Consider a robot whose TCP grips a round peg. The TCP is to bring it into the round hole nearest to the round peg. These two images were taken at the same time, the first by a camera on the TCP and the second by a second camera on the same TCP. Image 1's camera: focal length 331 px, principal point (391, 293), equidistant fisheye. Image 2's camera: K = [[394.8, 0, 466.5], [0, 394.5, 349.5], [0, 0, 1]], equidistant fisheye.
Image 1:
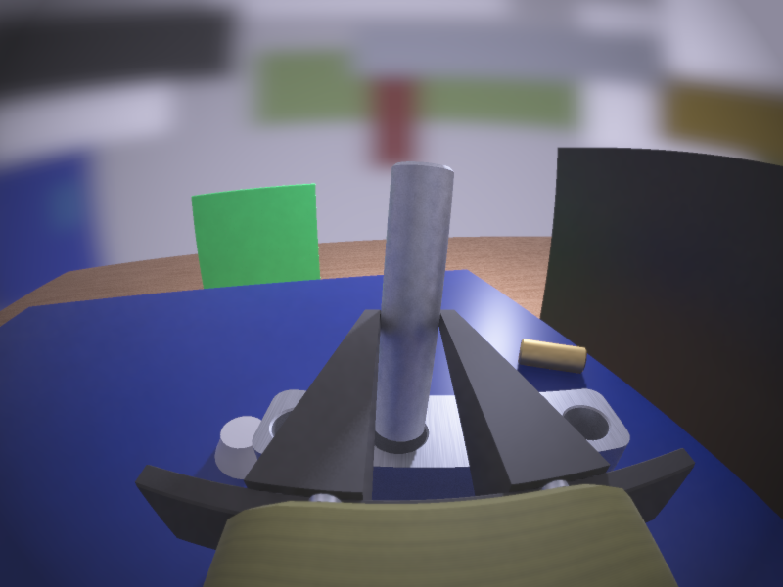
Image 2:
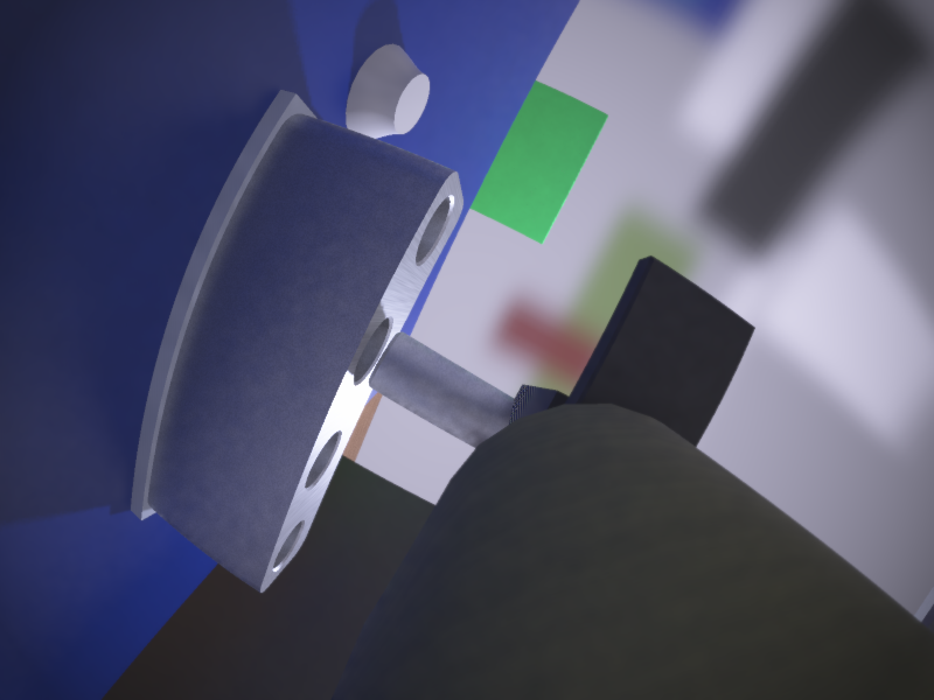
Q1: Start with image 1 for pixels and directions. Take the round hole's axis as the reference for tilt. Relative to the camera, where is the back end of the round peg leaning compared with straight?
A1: Away from the camera
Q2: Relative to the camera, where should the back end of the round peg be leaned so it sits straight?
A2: Toward the camera
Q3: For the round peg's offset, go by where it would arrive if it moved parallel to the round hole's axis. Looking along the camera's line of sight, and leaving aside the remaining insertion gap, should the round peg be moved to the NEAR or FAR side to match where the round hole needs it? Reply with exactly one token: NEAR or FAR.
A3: FAR
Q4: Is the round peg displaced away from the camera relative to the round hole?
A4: No
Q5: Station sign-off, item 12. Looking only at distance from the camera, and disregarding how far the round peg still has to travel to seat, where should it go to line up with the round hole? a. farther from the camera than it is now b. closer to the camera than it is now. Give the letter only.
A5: a
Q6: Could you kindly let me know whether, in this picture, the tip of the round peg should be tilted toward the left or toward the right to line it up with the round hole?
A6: The tip should be tilted toward the right.
